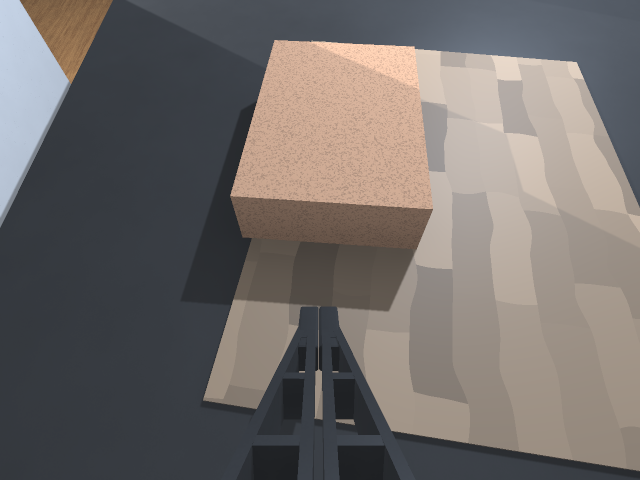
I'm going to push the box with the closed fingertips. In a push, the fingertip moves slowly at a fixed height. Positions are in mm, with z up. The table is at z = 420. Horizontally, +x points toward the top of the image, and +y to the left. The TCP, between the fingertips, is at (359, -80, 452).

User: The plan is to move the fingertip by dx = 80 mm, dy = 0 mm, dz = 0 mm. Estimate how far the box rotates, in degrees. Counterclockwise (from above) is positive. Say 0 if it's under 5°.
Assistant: 0
